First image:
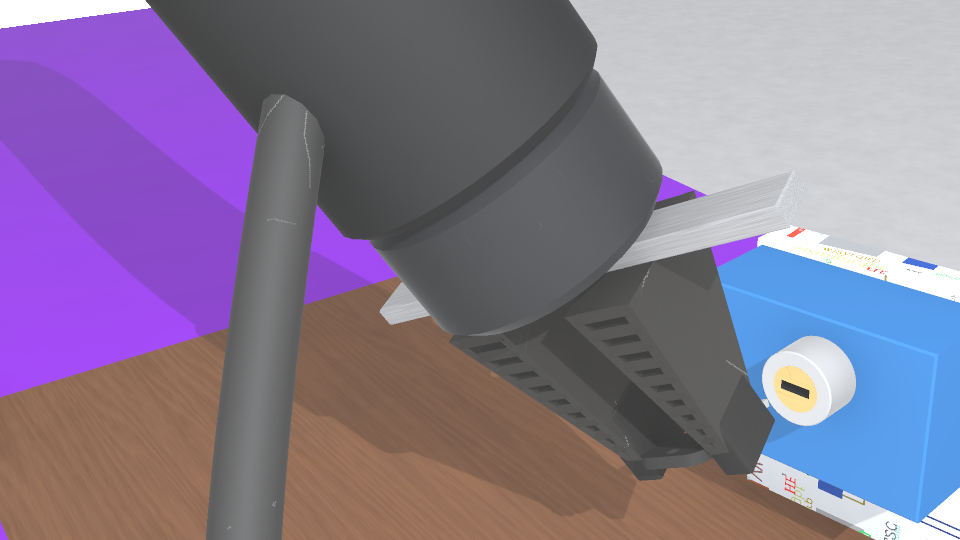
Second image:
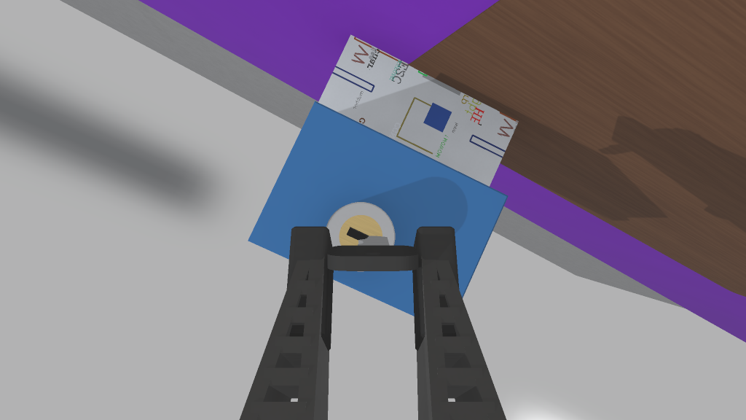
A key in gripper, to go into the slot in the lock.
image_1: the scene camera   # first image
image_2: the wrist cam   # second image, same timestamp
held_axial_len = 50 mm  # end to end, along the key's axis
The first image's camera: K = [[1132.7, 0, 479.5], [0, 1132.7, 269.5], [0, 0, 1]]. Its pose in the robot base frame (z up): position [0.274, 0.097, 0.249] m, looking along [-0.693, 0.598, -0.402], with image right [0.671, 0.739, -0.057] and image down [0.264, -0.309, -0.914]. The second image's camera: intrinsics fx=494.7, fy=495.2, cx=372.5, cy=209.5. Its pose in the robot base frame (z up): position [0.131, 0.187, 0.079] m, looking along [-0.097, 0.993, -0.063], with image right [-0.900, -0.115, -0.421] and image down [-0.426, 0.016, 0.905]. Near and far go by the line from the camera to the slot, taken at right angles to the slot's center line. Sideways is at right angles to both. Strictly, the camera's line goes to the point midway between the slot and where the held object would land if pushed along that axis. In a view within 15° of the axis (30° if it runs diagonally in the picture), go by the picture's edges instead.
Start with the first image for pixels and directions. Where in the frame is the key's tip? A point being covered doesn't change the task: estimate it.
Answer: (764, 402)
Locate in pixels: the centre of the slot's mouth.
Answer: (795, 389)
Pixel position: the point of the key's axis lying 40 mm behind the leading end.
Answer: (687, 449)
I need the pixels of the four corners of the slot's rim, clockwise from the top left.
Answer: (781, 379), (809, 390), (808, 399), (780, 388)
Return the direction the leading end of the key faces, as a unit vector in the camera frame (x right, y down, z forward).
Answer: [0.69, -0.23, 0.69]
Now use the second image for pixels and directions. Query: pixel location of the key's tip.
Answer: (373, 239)
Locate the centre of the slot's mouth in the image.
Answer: (360, 236)
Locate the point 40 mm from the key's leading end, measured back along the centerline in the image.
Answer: (373, 257)
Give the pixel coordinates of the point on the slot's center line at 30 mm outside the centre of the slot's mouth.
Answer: (370, 240)
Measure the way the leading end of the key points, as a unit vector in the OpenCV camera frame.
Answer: [0.00, -0.05, 1.00]
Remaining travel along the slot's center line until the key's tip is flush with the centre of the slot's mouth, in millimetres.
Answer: 11.2 mm
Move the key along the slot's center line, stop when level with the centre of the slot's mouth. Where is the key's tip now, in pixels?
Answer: (369, 238)
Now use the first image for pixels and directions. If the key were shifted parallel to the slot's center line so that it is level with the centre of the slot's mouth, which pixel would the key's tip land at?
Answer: (786, 388)
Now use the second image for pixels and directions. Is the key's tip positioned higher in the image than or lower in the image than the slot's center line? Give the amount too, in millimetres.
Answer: Lower, 0.5 mm
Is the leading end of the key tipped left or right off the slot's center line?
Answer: Right
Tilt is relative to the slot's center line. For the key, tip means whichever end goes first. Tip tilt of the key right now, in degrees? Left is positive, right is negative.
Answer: -7°
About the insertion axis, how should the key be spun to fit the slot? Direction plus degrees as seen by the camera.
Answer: CW 25°
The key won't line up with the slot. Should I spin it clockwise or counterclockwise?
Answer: Spin it 25° clockwise.
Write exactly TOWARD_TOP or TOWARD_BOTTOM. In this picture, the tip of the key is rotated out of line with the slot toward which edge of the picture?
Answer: TOWARD_TOP
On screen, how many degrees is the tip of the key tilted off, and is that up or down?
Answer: 4°, up
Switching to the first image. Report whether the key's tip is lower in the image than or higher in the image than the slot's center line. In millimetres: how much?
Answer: Higher, 1.5 mm
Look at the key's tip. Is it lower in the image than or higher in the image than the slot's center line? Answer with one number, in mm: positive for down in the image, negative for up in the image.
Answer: -1.5
